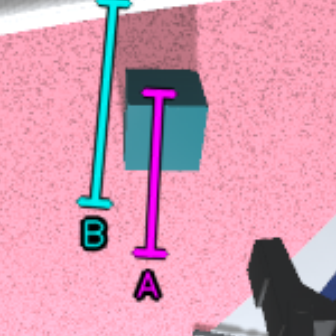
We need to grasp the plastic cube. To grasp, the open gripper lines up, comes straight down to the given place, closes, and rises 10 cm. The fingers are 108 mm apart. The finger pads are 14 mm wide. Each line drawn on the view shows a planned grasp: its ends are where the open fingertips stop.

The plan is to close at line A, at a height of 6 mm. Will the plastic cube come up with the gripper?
No.
